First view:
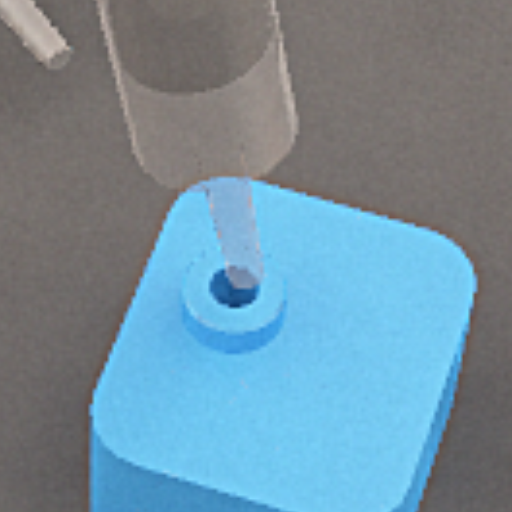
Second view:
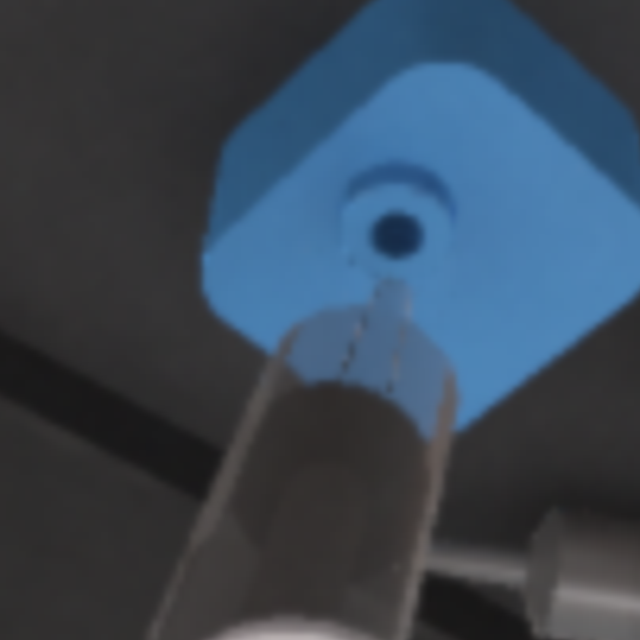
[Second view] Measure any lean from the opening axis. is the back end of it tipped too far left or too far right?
left
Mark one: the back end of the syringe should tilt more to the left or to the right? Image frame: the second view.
right
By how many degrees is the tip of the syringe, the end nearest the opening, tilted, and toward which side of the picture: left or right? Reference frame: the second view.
7° to the right
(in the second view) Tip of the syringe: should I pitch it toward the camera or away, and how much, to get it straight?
Toward, 12°
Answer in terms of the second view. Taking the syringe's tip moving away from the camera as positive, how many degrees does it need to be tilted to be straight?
-12°
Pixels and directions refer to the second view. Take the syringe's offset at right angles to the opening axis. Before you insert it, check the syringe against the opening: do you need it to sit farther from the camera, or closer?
Closer
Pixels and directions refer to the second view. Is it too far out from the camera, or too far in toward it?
Too far out from the camera, 3 mm.
